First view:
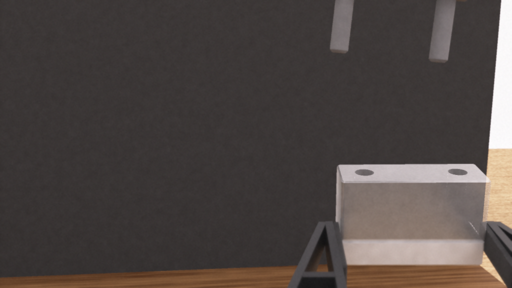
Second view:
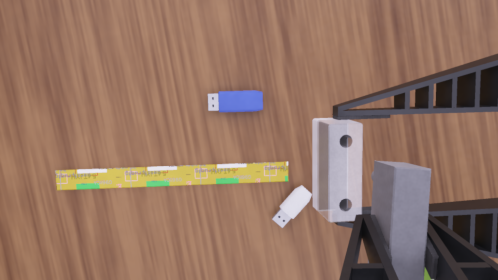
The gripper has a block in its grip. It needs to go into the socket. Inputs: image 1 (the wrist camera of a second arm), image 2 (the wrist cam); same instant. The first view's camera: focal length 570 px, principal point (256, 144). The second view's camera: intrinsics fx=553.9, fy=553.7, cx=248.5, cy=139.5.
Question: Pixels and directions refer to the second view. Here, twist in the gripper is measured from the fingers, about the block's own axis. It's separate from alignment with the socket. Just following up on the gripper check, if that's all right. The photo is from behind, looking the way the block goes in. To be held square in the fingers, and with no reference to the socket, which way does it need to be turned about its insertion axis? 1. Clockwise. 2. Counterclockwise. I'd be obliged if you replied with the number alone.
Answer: 2
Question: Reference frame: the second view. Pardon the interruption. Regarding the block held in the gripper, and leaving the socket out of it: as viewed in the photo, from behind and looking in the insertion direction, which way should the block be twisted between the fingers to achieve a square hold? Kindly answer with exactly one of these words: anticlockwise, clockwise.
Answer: anticlockwise
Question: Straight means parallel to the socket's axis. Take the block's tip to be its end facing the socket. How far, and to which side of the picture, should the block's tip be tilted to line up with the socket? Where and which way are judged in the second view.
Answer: 10° to the left
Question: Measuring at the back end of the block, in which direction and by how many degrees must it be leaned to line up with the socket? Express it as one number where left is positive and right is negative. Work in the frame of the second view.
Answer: -10°
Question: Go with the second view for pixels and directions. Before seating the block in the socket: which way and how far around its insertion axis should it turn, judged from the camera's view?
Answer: counterclockwise 5°
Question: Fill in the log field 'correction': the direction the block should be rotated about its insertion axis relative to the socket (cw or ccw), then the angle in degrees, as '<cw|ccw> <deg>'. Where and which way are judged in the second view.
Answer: ccw 5
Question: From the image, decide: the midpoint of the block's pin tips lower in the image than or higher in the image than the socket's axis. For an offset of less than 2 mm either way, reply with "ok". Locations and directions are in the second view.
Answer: Lower
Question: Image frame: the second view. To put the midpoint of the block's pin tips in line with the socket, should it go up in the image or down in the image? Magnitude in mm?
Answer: Up, 7.4 mm
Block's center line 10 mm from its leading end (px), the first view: (393, 15)
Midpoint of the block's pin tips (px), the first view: (387, 57)
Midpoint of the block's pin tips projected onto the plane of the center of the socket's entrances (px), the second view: (345, 192)
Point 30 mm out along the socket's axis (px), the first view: (418, 56)
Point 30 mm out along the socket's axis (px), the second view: (375, 190)
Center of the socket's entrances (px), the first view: (410, 172)
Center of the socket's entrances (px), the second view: (345, 173)
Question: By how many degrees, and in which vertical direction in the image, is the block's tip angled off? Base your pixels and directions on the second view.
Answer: 6° down
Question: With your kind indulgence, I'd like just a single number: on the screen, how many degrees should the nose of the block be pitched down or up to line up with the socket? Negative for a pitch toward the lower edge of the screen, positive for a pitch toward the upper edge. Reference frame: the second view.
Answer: +6°
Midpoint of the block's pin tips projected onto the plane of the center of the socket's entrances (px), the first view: (382, 172)
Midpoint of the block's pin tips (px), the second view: (375, 213)
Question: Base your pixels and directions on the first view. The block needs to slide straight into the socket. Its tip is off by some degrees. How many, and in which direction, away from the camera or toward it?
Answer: 11 degrees, toward the camera.
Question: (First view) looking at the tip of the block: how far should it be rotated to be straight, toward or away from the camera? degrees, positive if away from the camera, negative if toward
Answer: +11°
